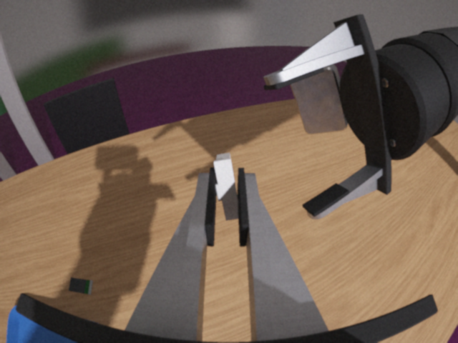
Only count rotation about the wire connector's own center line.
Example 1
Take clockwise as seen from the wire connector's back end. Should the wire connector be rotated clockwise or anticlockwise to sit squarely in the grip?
Clockwise
